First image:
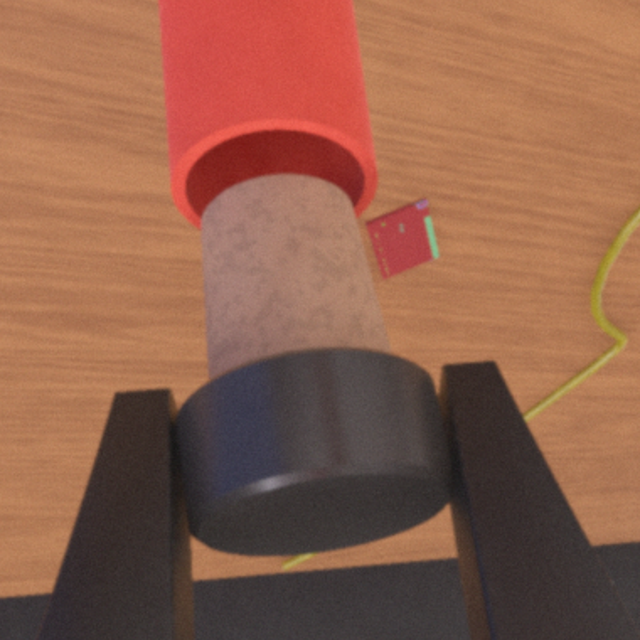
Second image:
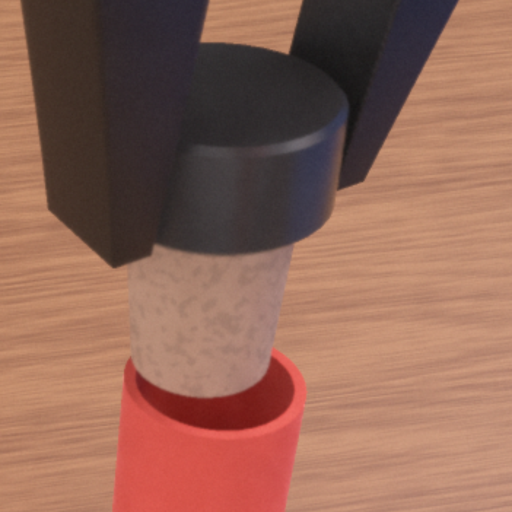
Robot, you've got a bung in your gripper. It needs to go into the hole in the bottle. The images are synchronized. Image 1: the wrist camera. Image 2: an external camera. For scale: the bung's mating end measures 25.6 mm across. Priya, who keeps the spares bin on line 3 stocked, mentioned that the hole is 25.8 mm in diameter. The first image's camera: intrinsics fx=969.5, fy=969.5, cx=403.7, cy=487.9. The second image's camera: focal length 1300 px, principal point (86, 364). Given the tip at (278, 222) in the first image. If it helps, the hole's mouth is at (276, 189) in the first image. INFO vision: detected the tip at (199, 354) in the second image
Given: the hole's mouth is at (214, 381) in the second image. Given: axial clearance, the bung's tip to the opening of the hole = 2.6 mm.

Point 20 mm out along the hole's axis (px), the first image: (289, 312)
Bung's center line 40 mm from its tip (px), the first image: (318, 475)
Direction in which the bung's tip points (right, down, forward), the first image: [-0.18, -0.94, 0.30]
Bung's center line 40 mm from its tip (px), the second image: (218, 131)
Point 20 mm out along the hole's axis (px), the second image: (229, 275)
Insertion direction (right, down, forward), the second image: [-0.05, 0.81, 0.58]
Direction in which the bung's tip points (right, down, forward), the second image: [-0.01, 0.80, 0.60]
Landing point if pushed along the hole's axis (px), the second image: (198, 367)
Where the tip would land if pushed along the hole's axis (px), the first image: (276, 207)

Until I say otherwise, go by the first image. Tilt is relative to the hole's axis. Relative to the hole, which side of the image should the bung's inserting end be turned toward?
Right

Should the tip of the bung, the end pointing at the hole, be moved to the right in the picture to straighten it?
Yes

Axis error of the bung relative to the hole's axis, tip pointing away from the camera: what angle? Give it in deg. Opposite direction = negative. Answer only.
0

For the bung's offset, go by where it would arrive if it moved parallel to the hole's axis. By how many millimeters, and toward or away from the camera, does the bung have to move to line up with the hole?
4 mm toward the camera.
